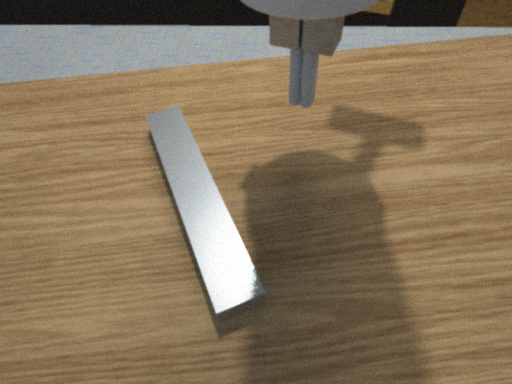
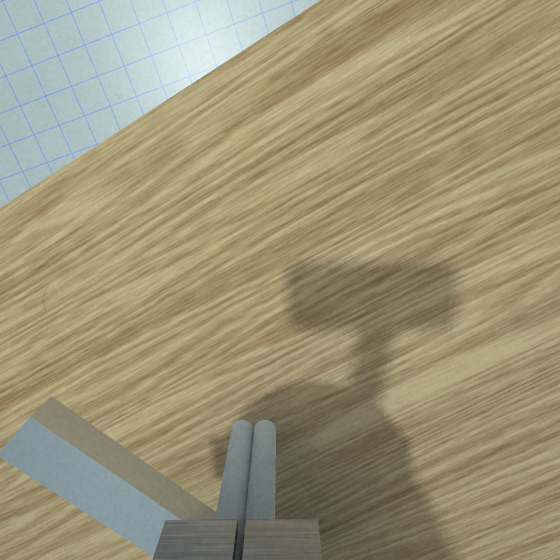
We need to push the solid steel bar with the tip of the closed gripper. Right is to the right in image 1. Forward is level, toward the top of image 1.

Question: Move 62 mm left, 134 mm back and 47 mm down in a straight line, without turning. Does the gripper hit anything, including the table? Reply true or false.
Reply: true
